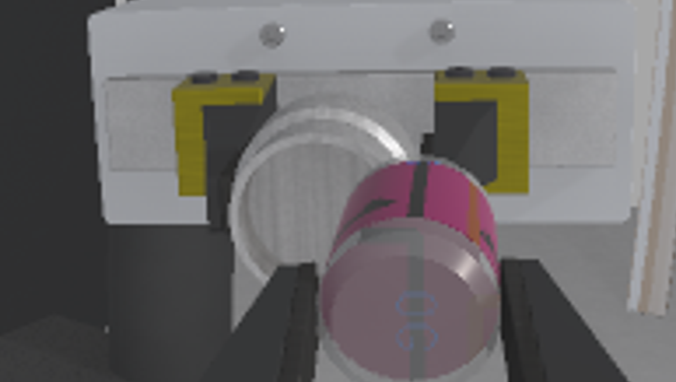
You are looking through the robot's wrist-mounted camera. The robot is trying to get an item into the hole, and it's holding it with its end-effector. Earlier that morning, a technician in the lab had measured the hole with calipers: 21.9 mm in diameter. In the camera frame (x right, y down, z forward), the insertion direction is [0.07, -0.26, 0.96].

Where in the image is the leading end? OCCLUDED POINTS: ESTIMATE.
(419, 222)

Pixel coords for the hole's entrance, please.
(316, 220)

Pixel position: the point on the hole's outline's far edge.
(300, 292)

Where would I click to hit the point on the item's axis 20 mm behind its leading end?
(412, 282)

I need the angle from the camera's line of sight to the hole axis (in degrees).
18.4

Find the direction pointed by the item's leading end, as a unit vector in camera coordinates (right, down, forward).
[0.09, -0.32, 0.94]

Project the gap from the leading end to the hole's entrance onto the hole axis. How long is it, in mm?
0.7 mm

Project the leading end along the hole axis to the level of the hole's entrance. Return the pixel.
(419, 221)

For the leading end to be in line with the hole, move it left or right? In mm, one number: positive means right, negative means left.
-13.7

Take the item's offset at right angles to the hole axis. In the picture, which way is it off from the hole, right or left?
right

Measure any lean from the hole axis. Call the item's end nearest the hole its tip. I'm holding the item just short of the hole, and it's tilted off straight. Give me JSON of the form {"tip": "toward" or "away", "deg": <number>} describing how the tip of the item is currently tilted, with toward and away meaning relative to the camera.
{"tip": "toward", "deg": 3.5}

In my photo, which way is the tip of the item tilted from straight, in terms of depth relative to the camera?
Toward the camera

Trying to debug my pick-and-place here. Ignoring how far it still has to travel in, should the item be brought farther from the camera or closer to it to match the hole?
Farther

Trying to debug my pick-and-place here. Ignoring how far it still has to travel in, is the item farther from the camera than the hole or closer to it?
Closer
